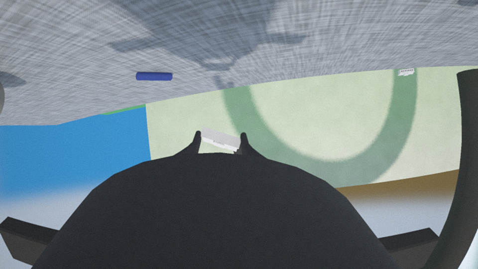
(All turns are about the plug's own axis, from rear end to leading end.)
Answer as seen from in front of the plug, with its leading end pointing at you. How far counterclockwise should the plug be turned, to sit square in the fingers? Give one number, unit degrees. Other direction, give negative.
-16

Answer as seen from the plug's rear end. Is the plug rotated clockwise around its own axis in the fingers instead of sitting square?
Yes

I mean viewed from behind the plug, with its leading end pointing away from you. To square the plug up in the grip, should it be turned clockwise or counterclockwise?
Counterclockwise
